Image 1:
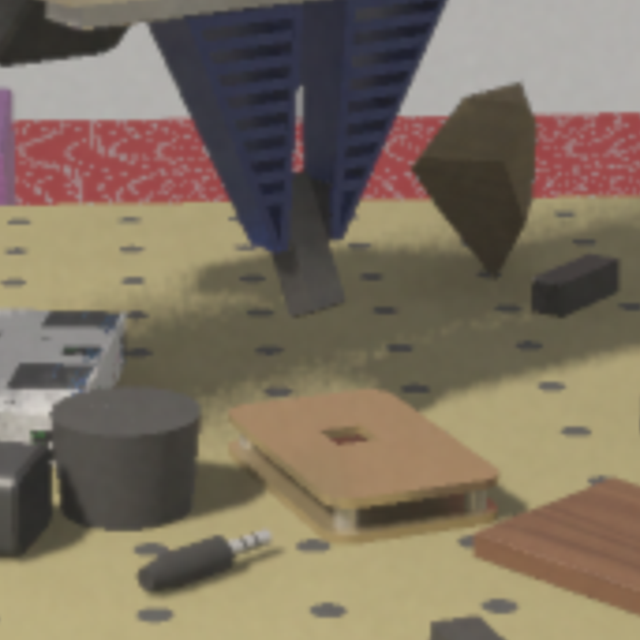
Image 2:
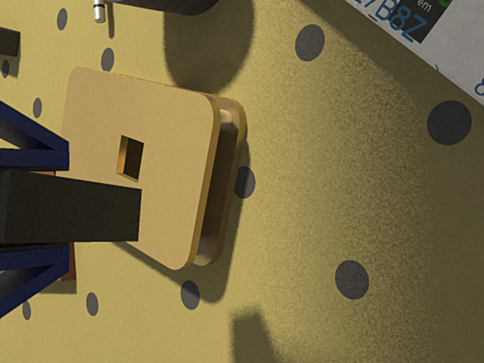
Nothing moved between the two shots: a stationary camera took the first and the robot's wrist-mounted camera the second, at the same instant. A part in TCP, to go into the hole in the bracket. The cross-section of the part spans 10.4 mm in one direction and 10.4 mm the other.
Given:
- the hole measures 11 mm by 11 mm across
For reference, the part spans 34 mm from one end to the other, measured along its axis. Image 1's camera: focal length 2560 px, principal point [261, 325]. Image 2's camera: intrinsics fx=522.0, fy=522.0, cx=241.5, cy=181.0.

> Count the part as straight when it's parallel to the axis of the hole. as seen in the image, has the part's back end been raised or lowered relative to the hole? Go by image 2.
it's been raised.
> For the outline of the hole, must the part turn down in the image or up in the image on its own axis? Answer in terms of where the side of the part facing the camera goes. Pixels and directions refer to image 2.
down
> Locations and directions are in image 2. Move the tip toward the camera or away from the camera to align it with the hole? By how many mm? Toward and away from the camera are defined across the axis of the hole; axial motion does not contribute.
away, 28.5 mm
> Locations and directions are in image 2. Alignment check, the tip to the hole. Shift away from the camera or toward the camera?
away
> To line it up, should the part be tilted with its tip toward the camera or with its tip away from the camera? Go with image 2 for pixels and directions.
Tilt it 21° with its tip toward the camera.
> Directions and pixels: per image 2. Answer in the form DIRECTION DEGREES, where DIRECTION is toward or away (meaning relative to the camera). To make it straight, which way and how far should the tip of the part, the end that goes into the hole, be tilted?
toward 21
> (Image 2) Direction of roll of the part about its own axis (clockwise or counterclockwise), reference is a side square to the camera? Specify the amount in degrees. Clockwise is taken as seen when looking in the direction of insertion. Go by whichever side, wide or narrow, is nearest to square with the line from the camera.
counterclockwise, 1°
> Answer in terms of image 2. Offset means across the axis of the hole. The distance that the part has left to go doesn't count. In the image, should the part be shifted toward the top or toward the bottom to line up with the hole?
Toward the top
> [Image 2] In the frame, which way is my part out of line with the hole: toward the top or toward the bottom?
bottom
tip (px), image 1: [318, 311]
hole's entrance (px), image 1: [349, 434]
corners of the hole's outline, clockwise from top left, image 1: [319, 430], [361, 425], [380, 439], [337, 445]
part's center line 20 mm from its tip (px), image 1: [295, 233]
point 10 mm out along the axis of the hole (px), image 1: [349, 394]
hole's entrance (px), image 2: [129, 158]
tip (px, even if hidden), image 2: [120, 214]
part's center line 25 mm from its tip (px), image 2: [26, 207]
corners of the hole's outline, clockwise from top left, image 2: [121, 134], [144, 142], [137, 183], [115, 173]
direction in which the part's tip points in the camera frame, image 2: [0.38, 0.10, 0.92]
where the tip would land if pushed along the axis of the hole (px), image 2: [200, 210]
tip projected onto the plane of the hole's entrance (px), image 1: [318, 394]
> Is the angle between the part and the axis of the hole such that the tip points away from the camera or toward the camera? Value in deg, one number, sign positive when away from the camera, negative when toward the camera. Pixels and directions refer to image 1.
-13
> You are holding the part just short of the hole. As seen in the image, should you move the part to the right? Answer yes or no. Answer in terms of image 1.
Yes
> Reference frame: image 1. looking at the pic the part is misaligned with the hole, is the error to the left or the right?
to the left
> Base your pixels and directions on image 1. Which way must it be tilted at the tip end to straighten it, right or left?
left
